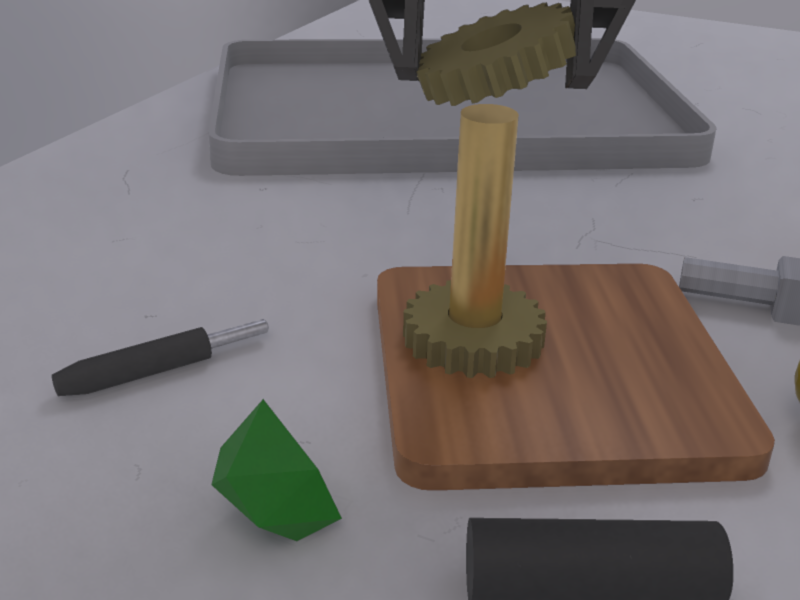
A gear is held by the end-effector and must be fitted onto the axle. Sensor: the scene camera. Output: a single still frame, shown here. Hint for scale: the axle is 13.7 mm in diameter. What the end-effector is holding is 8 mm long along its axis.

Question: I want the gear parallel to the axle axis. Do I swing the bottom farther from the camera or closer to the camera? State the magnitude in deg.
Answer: Closer, 2°
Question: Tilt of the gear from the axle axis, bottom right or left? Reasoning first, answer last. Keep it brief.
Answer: Bottom at (501, 67)
10 mm back along its center line: (488, 27)
If it were straight, that would be at (504, 24)
The difference has a component of 16.1 px left
At about 4.42 px/mm, that's 16.1 / 4.42 = 3.6 mm
Its back end leans asin(3.6 / 10) = 21° that way, so its bottom points right
Answer: Right
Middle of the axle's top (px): (489, 113)
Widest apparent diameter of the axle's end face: 58 px
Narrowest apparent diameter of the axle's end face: 20 px
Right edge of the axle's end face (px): (518, 115)
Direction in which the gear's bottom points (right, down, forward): [0.34, 0.81, 0.47]
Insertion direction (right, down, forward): [-0.03, 0.87, 0.50]
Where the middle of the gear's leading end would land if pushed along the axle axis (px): (497, 111)
